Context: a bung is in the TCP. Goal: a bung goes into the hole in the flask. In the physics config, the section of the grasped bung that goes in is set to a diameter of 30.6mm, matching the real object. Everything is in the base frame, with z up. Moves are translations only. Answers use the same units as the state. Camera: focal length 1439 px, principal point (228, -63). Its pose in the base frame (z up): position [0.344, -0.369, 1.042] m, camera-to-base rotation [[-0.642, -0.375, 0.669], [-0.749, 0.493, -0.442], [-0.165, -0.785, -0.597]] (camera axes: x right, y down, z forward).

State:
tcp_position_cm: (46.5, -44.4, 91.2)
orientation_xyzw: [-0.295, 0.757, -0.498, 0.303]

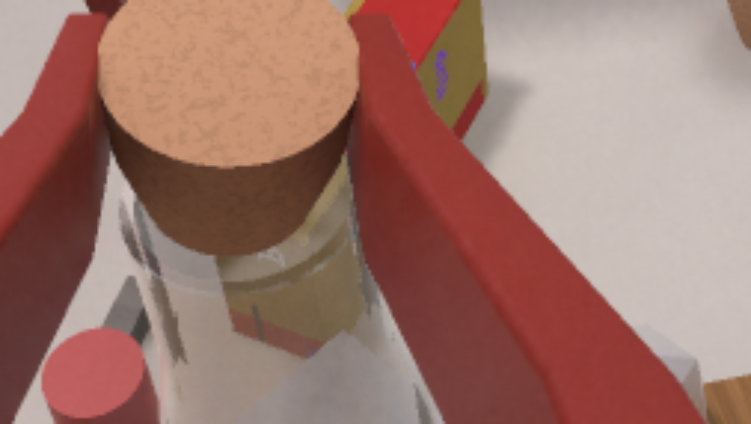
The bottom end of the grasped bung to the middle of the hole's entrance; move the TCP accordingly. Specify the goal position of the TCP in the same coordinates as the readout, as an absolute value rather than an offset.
(47.0, -44.9, 90.3)
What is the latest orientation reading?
[-0.295, 0.757, -0.498, 0.303]
